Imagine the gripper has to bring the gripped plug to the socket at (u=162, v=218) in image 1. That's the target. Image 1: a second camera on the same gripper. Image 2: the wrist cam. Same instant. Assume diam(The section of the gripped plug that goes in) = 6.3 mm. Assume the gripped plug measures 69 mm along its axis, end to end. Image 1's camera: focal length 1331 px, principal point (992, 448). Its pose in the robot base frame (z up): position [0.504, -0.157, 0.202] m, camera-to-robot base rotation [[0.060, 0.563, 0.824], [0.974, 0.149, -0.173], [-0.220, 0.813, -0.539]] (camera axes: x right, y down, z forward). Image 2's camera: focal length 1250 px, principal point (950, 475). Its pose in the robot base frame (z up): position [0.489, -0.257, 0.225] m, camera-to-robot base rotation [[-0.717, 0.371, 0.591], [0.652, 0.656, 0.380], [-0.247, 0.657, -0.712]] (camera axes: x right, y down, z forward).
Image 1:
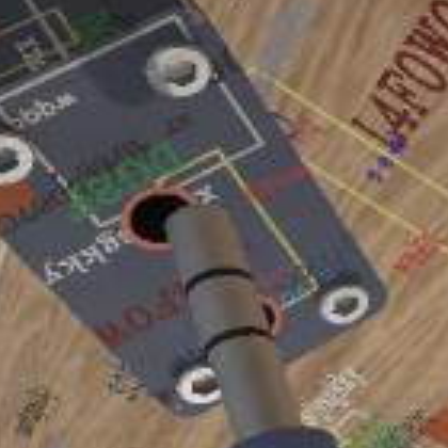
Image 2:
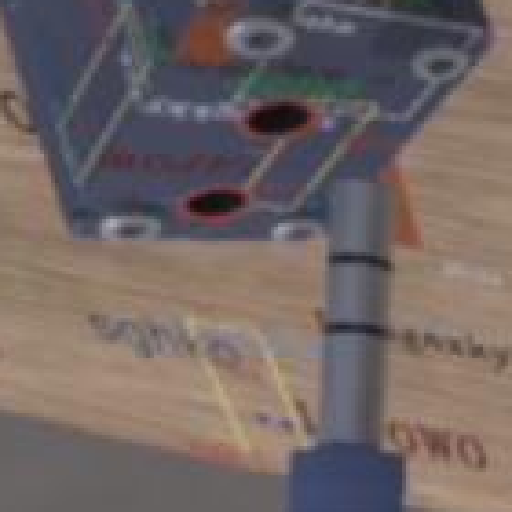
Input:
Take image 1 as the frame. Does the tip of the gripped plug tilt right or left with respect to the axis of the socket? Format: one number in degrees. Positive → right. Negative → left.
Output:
+12
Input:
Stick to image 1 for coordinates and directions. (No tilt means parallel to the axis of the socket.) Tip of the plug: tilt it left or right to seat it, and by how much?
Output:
Left by 12°
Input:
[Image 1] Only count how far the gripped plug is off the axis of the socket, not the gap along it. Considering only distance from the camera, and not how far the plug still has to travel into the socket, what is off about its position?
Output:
It is too close to the camera
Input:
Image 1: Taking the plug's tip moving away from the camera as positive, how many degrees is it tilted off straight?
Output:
-17°
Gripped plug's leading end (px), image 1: (196, 216)
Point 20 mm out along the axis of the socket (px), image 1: (228, 316)
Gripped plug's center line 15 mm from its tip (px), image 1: (235, 332)
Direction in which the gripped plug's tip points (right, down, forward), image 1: [-0.44, -0.85, 0.28]
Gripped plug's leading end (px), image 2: (365, 182)
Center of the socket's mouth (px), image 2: (279, 119)
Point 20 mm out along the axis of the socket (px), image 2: (334, 281)
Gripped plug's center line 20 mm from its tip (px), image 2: (354, 362)
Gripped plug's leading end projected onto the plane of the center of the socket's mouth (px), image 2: (333, 91)
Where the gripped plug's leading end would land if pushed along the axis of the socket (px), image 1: (159, 163)
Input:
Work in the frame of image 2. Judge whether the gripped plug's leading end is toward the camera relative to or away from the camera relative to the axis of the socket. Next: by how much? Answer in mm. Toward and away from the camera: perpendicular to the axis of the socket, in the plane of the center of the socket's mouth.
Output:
4 mm toward
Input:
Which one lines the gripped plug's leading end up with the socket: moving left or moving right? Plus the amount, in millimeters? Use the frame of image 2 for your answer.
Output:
6 mm left
